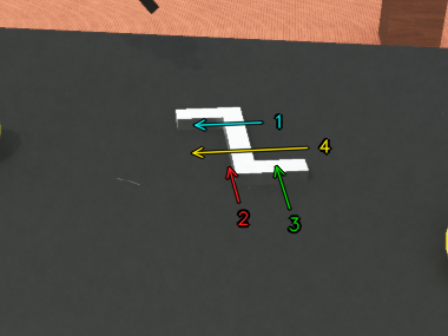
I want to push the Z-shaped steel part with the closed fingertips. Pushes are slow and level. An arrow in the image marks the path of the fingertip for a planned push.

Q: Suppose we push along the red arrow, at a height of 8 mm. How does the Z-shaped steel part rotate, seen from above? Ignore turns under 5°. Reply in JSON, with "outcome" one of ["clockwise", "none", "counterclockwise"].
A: {"outcome": "none"}
